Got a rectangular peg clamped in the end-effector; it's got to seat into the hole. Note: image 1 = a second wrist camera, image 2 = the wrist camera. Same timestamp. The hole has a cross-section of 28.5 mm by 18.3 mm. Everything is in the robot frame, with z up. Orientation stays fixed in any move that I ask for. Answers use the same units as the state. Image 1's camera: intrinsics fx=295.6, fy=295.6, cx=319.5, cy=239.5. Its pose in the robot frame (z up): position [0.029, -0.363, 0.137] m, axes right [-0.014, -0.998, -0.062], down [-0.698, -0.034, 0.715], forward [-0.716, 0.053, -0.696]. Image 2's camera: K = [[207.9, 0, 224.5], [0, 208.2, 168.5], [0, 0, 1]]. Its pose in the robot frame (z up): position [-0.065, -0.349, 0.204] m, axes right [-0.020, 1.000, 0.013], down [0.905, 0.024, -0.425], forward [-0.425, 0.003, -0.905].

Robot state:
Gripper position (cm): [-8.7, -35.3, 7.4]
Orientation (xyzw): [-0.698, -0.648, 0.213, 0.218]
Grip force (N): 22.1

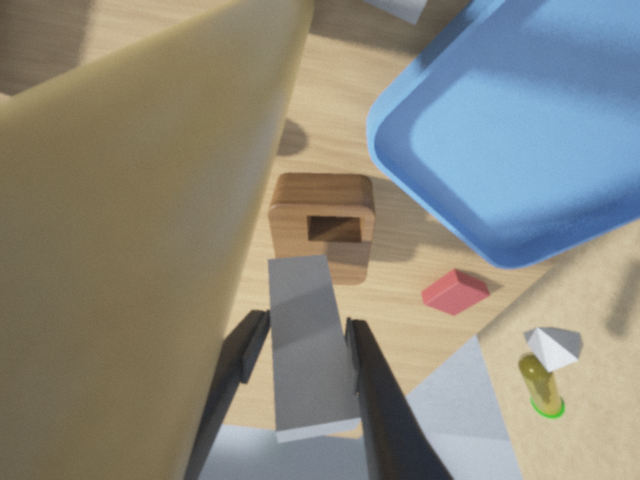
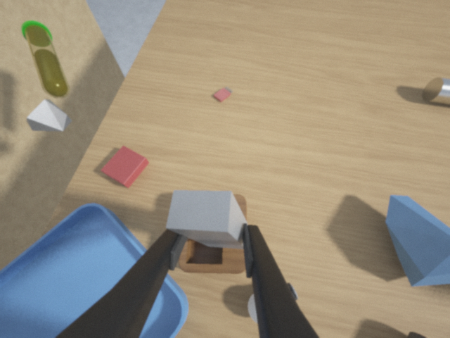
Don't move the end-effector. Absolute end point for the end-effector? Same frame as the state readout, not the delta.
[-8.7, -35.3, 7.4]
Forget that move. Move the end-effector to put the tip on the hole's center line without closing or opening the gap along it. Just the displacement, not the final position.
[1.0, -1.8, 0.0]
